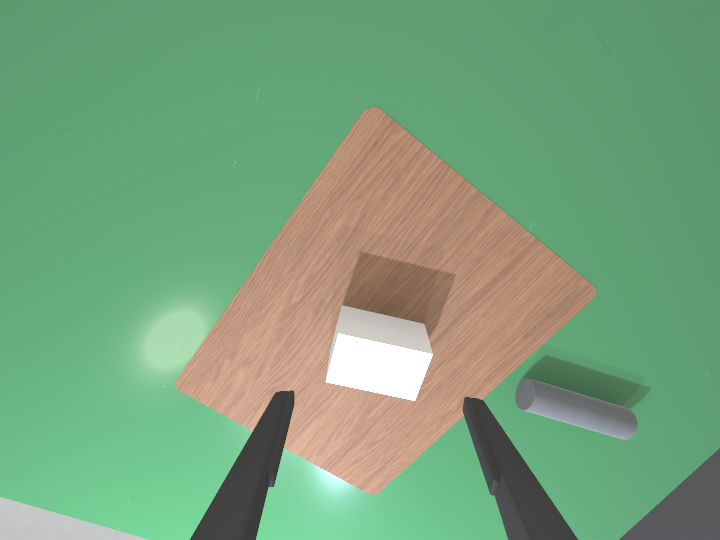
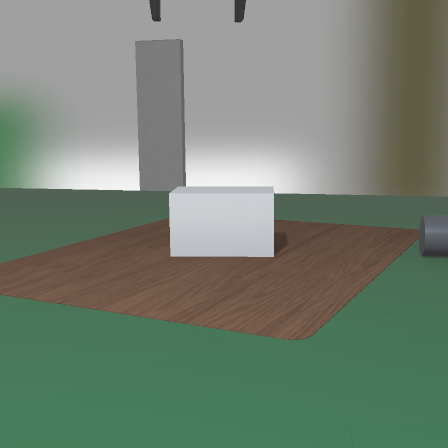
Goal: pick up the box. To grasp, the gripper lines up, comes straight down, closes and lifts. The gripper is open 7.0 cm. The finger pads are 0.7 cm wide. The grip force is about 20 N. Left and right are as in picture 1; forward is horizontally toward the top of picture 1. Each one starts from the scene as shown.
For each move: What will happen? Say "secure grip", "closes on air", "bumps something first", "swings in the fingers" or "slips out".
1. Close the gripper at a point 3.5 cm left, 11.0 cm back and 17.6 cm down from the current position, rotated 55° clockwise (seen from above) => slips out
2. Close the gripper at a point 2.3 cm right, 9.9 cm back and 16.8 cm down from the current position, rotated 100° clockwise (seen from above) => secure grip
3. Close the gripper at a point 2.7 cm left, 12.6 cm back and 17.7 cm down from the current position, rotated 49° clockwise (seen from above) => slips out
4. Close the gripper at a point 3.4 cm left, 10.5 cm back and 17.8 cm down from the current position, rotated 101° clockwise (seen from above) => bumps something first
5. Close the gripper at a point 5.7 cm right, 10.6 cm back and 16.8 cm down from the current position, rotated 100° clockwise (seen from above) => closes on air
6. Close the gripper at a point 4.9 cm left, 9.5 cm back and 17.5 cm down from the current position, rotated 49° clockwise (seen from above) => slips out
